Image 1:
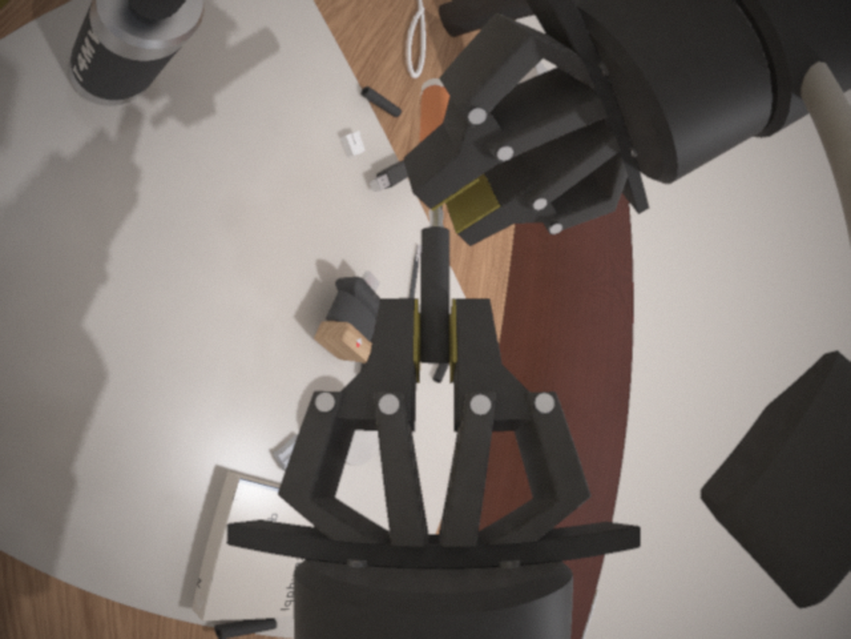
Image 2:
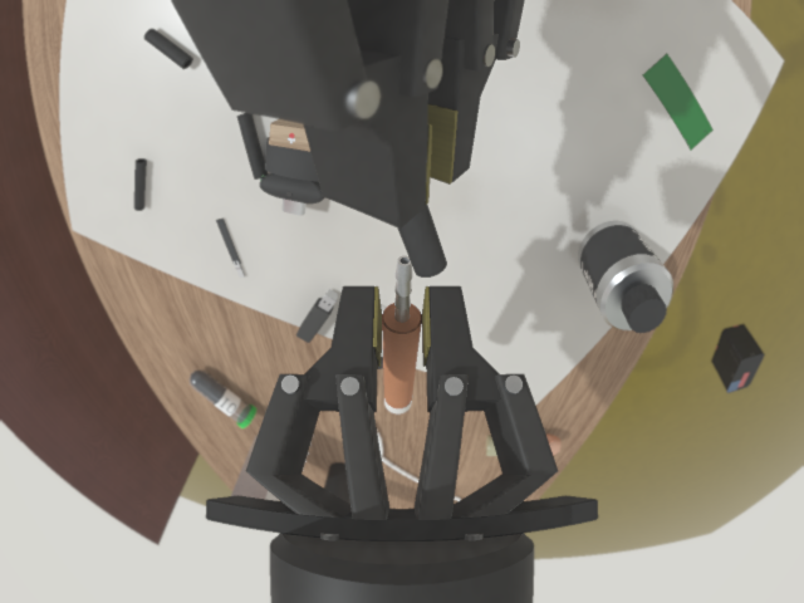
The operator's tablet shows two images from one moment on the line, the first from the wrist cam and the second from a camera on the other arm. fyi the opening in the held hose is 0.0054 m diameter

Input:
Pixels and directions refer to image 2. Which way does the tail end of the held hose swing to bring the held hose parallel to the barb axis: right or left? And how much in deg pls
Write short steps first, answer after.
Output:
Leading end at (431, 268)
10 mm back along its center line: (419, 234)
If it were straight, that would be at (435, 239)
The difference has a component of 15.9 px left
At about 4.21 px/mm, that's 15.9 / 4.21 = 3.8 mm
Its tail end leans asin(3.8 / 10) = 22° that way, so its leading end points right
Answer: 22 degrees right

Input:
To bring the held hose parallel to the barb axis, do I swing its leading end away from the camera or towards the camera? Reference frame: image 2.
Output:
Away

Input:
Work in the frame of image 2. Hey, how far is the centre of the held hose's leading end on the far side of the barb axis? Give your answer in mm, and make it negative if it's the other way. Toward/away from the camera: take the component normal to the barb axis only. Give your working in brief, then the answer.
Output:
Image 2: leading end at (431, 268), barb at (404, 260)
Image 1: leading end at (435, 229), barb at (436, 241)
Let g be the gap along the axis, d the offset away from image 2's camera, and s the offset to the right in image 2
s ≈ 7.1 mm
In image 2 it looks -1.6 mm out along the axis: 0.7 g + 0.71 d - 0.04 s = -1.6
In image 1 it looks -0.3 mm across the axis (right is positive): -0.87 d - 0.5 s = -0.3
Solving: g = 1.9 mm, d = -3.7 mm
Answer: -3.7
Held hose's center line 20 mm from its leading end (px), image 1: (435, 298)
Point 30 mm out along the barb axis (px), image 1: (436, 328)
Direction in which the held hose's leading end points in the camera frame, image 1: [0.01, -1.00, 0.02]
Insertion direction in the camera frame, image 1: [0.01, -0.89, 0.46]
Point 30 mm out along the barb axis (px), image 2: (409, 162)
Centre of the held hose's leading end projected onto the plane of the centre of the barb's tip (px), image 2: (430, 273)
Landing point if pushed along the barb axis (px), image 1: (435, 225)
